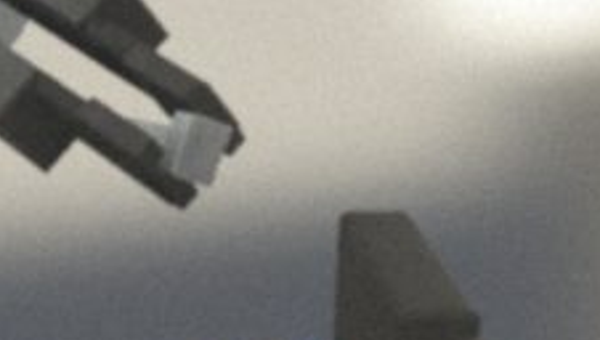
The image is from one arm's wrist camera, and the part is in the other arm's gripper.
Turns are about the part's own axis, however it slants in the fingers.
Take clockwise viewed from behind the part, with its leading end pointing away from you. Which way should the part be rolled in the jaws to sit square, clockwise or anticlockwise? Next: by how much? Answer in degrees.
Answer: 22° anticlockwise
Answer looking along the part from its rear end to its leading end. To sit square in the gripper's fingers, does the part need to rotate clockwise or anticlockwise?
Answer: anticlockwise
